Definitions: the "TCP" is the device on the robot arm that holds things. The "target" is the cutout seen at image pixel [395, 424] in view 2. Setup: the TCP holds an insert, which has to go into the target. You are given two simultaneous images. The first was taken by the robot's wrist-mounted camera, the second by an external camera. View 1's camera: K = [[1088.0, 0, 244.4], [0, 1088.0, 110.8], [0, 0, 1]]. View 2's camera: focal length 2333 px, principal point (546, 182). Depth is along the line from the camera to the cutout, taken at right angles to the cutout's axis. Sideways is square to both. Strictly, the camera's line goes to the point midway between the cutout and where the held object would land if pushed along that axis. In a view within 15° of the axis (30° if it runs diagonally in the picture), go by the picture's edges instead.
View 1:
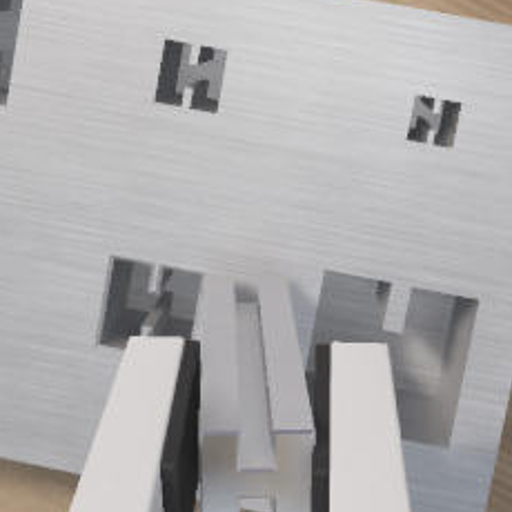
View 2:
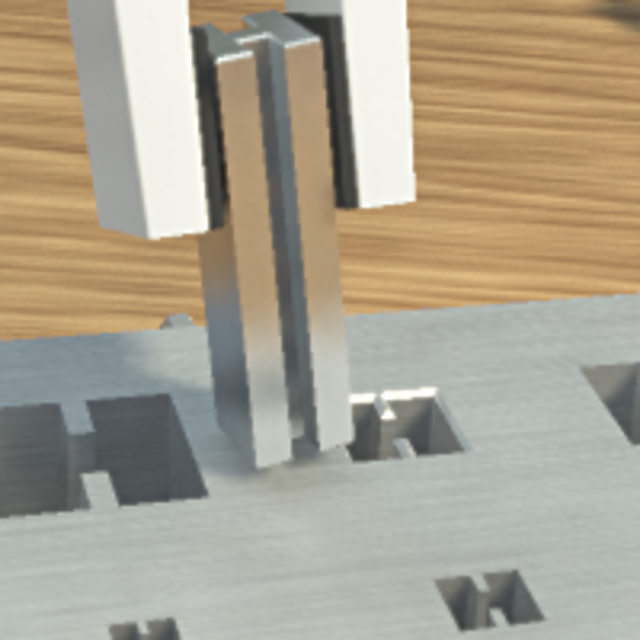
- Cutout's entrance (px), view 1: (149, 311)
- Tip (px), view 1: (244, 312)
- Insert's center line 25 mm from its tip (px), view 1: (249, 372)
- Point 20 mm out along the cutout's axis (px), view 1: (129, 345)
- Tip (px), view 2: (285, 435)
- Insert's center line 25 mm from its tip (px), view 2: (269, 269)
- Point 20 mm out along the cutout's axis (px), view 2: (405, 299)
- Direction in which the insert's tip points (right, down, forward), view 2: [0.04, 0.92, 0.39]
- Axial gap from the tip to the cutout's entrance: 2.4 mm
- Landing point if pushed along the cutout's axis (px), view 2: (284, 450)
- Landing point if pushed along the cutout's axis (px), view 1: (245, 309)
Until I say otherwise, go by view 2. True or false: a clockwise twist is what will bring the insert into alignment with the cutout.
True
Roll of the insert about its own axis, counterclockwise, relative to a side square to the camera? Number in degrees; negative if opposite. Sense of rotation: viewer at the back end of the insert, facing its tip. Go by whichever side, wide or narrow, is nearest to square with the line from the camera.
21
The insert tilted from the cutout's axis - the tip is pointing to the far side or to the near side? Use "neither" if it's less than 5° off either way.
neither
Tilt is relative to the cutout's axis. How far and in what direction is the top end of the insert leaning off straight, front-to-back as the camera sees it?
2° away from the camera
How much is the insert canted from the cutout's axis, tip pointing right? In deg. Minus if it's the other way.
8
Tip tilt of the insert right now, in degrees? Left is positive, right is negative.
-8°
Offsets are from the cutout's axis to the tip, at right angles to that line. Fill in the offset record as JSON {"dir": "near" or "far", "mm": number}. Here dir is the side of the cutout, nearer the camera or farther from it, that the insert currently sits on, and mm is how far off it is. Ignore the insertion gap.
{"dir": "near", "mm": 8.7}
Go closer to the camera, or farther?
Farther.
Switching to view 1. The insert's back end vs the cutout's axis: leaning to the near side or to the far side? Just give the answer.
Far side
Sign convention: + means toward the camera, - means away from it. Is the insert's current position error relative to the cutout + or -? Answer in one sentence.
The error is +.
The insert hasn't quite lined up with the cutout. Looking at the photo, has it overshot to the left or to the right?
It has overshot to the right.
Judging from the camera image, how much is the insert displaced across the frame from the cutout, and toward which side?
15.5 mm toward the right
